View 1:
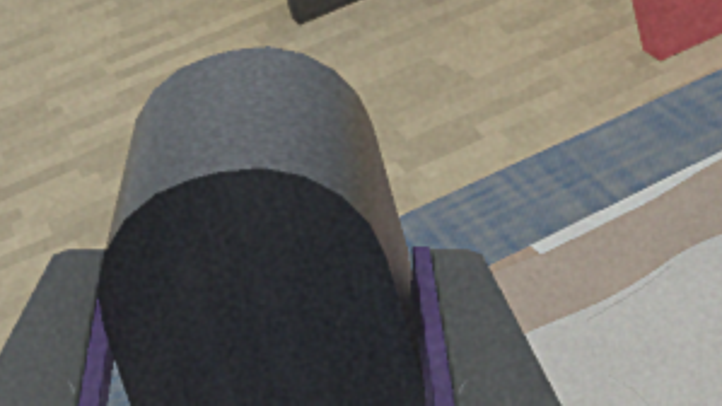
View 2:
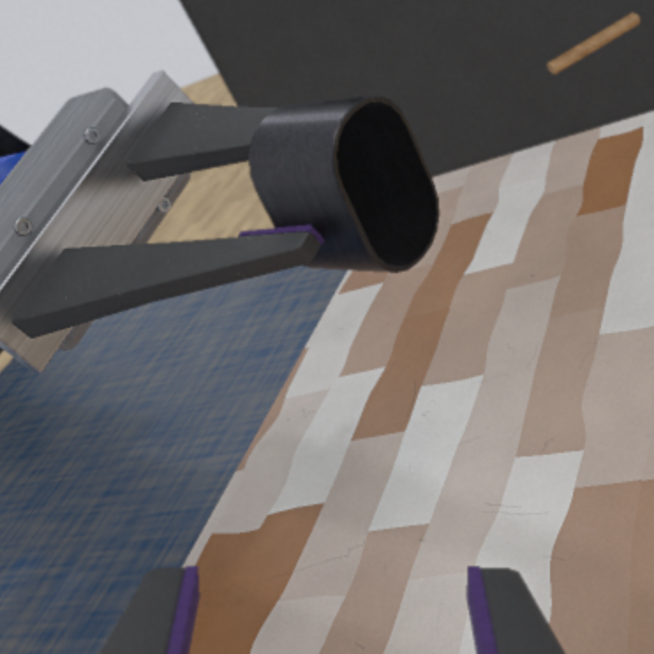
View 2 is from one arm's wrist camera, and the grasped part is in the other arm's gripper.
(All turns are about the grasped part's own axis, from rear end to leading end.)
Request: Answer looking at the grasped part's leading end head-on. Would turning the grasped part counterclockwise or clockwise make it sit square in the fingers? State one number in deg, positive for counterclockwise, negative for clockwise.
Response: 15

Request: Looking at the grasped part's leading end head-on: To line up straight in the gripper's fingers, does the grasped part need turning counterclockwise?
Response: Yes

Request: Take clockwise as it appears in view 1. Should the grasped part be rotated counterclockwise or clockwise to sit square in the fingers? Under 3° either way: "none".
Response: Clockwise
